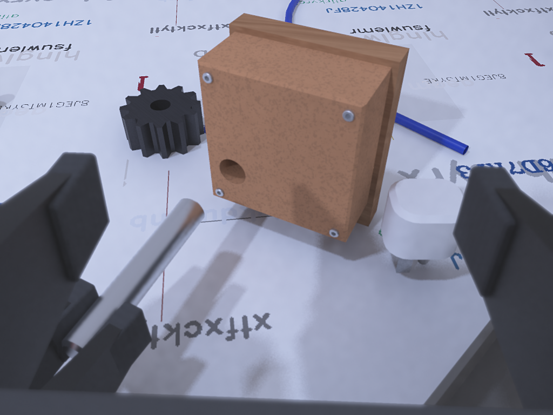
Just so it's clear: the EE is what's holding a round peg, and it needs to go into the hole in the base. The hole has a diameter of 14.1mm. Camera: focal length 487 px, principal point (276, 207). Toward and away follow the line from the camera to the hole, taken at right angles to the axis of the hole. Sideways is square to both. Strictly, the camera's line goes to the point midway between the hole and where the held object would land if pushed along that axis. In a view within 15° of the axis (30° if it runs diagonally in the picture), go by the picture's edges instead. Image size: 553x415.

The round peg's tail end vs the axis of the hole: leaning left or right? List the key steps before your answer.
Tip at (193, 207)
50 mm back along its center line: (122, 296)
If it were straight, that would be at (115, 293)
The difference has a component of 7.0 px right
At about 2.8 px/mm, that's 7.0 / 2.8 = 2.5 mm
Its tail end leans asin(2.5 / 50) = 3° that way, so its tip points left
Answer: Right

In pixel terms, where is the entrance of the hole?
(232, 171)

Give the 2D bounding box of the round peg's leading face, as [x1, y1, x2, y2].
[183, 198, 203, 216]

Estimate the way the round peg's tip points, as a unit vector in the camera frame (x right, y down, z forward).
[0.40, -0.64, 0.66]

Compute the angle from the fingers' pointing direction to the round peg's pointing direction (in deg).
4

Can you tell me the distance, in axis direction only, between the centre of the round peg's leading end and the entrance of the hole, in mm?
29.1

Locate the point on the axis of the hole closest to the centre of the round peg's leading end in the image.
(197, 210)

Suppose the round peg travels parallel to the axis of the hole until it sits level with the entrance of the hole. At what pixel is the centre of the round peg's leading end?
(228, 168)
